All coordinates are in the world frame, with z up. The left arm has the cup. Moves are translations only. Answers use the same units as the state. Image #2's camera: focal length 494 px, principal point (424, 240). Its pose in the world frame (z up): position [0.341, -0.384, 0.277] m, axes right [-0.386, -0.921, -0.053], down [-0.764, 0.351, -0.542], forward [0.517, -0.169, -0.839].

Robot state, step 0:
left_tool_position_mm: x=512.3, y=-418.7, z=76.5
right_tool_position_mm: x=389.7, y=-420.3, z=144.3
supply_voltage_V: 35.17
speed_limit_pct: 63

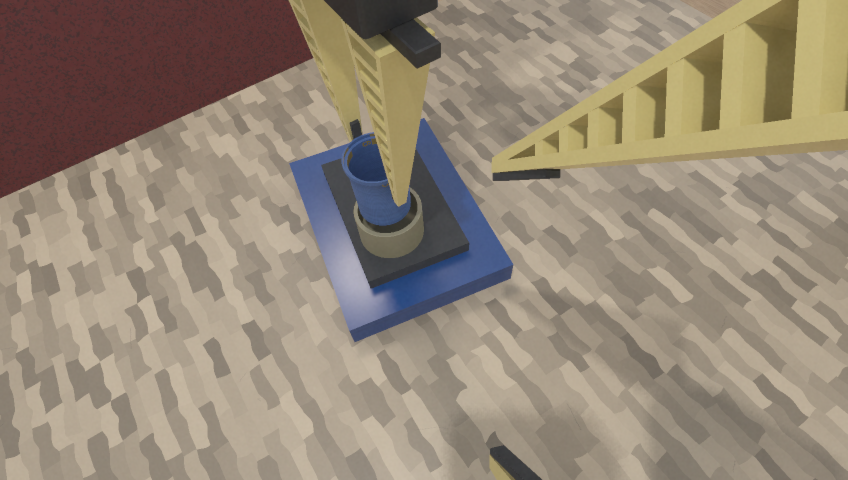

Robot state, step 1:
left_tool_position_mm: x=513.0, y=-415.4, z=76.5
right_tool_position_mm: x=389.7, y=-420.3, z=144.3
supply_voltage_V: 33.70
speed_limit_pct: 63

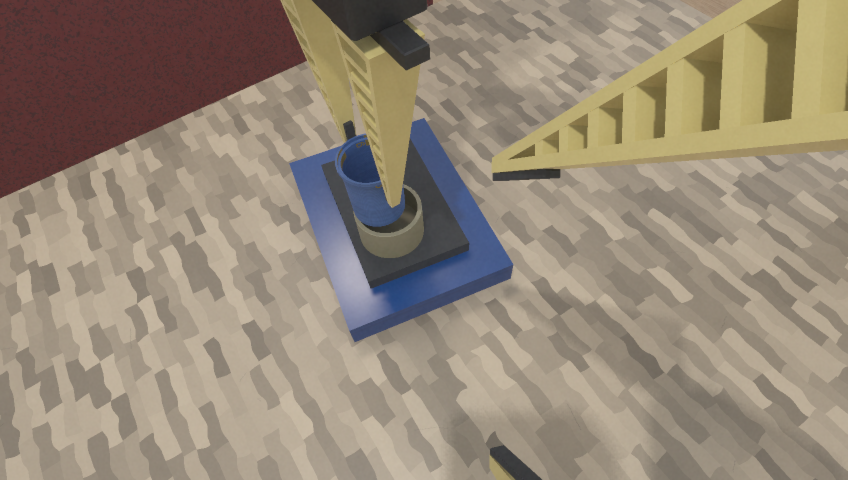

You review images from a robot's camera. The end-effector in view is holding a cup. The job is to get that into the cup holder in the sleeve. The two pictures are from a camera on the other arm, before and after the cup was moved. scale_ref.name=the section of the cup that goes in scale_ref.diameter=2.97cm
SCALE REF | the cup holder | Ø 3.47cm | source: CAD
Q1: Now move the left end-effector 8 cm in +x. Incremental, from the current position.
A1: x=80.0, y=0.0, z=0.0
